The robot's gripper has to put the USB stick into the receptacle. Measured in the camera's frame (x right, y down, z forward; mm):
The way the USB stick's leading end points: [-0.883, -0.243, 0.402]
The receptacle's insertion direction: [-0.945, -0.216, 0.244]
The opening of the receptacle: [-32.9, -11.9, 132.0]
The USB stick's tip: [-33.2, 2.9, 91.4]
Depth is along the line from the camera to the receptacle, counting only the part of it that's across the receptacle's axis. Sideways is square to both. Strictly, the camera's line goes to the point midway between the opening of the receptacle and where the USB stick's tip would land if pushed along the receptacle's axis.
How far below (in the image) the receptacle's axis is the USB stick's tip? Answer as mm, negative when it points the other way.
15.6

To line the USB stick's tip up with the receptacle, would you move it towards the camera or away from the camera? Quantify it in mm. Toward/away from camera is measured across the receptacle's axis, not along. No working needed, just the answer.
away, 38.2 mm

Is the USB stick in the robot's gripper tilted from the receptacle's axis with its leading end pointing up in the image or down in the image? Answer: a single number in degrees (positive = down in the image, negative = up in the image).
-3

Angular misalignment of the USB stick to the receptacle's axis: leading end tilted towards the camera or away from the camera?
away
